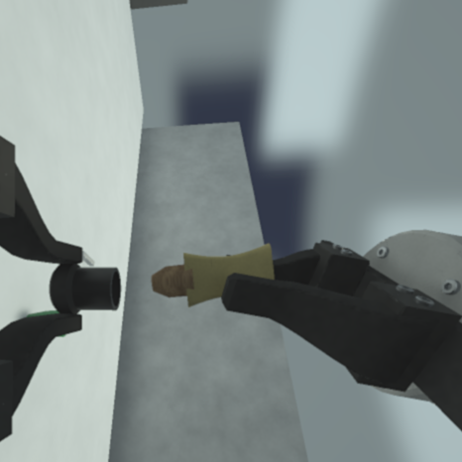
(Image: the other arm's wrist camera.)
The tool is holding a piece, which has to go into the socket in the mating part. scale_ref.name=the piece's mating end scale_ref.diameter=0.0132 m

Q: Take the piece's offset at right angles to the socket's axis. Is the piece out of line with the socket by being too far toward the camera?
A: No

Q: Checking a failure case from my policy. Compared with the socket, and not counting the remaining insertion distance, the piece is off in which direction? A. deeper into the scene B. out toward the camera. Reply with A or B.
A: A

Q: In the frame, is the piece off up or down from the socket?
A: up

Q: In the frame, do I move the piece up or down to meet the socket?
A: down

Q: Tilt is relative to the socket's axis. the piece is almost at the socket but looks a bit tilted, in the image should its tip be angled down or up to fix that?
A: its tip should be angled up.

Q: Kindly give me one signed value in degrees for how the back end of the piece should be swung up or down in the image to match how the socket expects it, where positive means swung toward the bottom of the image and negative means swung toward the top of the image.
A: +5°

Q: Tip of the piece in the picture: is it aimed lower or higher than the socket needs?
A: lower
